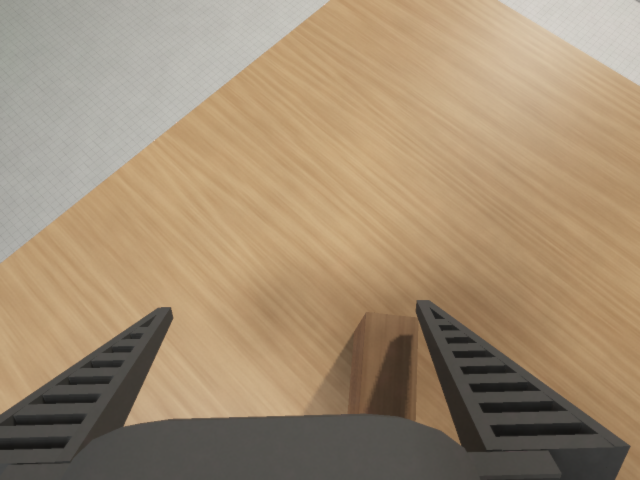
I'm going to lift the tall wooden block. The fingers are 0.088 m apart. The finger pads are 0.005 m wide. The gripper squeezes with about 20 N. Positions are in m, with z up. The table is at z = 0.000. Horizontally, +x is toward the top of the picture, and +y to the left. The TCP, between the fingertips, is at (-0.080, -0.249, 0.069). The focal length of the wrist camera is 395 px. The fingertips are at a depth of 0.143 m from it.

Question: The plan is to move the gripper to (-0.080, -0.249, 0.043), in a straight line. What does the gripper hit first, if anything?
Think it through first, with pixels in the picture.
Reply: Path of the gripper's tip: (294, 309) to (298, 319)
Height above the table: 0.069 m to 0.043 m
After 0.007 m, a finger hits the tall wooden block at (413, 318).
Answer: The tall wooden block

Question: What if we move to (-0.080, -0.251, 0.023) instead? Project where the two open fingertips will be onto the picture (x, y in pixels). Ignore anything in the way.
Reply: (211, 328) and (398, 323)
